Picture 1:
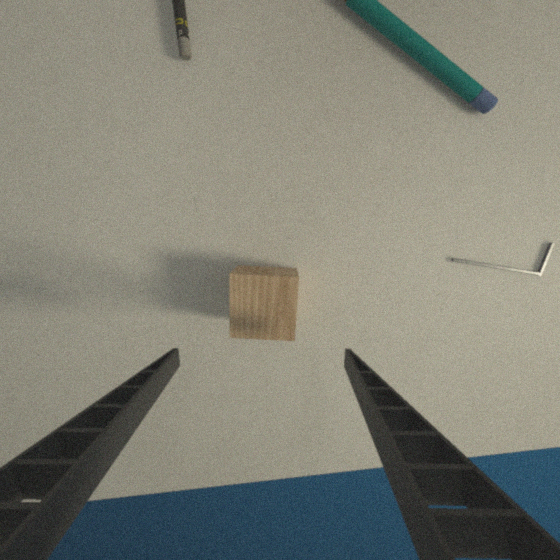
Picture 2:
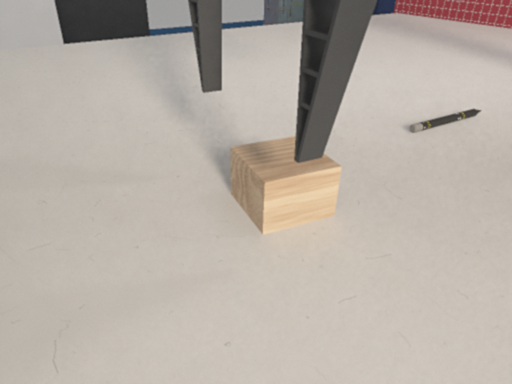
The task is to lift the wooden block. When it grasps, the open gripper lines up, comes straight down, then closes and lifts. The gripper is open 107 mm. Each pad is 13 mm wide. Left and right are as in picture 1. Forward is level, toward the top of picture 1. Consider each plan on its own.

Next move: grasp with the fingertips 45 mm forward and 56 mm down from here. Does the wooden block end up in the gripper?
Yes

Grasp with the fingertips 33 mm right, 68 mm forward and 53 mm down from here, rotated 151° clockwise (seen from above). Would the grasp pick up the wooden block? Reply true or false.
false

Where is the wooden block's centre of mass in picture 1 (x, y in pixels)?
(265, 301)

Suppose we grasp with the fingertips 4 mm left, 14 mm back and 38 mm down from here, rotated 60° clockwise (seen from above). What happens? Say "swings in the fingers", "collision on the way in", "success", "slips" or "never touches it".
slips

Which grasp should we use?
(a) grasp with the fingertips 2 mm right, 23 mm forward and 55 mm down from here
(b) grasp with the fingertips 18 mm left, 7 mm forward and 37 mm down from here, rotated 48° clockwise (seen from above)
(a)

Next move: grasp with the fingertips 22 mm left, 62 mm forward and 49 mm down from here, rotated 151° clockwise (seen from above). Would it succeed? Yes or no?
No

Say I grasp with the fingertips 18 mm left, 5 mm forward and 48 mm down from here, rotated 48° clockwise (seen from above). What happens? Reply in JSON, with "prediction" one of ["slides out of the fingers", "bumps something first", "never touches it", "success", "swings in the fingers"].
{"prediction": "slides out of the fingers"}

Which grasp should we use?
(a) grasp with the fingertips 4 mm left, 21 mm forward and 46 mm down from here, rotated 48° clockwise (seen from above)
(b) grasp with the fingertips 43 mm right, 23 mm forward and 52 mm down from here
(a)

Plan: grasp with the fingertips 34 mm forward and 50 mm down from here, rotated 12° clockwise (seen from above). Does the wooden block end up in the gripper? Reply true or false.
true
